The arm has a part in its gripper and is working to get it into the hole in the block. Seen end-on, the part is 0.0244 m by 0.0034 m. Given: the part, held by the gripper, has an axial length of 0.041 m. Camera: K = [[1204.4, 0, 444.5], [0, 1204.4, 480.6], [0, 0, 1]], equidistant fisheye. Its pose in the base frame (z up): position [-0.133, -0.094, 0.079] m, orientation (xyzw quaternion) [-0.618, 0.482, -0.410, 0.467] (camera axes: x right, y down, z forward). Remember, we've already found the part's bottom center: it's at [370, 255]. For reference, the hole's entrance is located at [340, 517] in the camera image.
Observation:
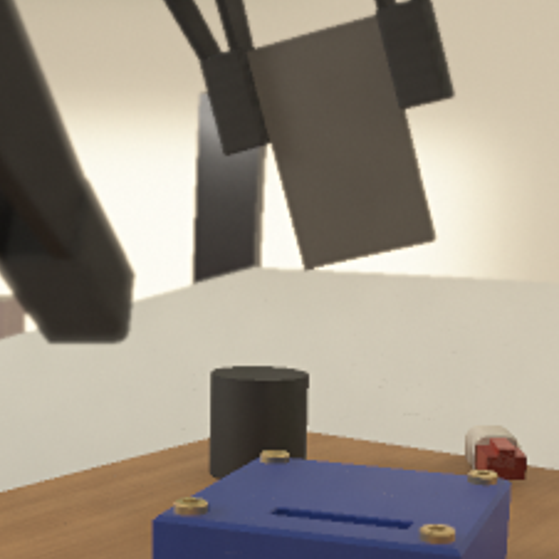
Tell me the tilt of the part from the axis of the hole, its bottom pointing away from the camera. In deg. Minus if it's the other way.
4
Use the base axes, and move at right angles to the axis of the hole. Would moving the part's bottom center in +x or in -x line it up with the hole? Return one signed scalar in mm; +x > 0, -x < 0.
-2.3
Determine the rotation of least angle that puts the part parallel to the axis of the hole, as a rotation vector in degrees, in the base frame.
[15, 8, 0]
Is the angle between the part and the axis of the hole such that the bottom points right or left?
right
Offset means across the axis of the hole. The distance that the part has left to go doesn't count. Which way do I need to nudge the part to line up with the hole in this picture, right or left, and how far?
Left, 3.4 mm
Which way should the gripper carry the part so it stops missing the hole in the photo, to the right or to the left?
It should carry it to the left.
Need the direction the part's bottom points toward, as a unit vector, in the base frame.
[0.14, -0.26, -0.95]
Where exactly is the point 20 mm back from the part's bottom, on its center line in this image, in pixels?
[342, 147]
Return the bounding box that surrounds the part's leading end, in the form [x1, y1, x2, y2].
[304, 239, 437, 271]
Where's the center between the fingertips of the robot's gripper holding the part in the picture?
[338, 125]
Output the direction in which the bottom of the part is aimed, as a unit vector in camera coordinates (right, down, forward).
[0.24, 0.92, 0.31]
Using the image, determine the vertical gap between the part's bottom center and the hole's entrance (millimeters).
48.2
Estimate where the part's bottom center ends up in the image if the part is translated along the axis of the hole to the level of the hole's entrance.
[358, 516]
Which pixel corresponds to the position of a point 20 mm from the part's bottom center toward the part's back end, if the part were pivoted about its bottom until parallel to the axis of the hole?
[375, 143]
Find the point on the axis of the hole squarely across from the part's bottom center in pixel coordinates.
[351, 254]
